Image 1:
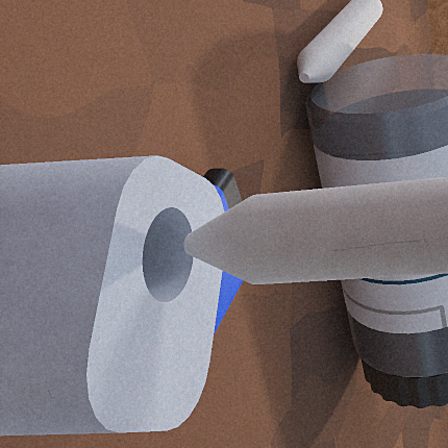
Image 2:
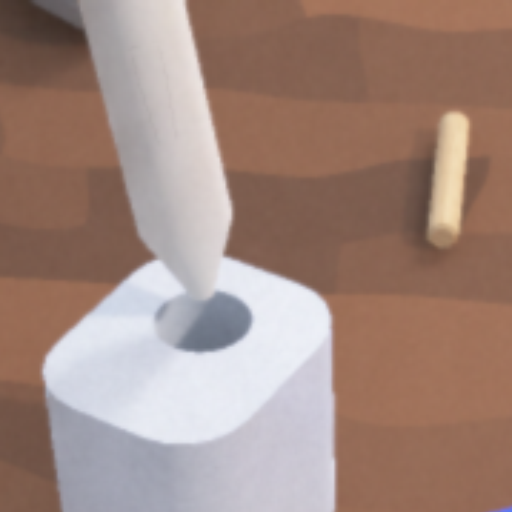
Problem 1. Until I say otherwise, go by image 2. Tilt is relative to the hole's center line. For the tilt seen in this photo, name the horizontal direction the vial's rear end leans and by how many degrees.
Left, 8.3°
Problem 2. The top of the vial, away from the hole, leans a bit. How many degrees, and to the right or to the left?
8.3° to the left
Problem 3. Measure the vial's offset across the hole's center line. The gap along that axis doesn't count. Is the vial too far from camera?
Yes
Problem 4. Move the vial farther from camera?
No
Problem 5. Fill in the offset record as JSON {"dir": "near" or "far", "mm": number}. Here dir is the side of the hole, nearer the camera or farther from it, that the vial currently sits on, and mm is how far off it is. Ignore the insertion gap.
{"dir": "far", "mm": 1.3}
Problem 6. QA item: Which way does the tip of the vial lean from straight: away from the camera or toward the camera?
The tip leans 5.3° toward the camera.
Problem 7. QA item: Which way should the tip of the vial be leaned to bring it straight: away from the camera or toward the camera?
The tip should be leaned 5.3° away from the camera.
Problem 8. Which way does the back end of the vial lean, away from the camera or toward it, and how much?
Away from the camera, 5.3 degrees.
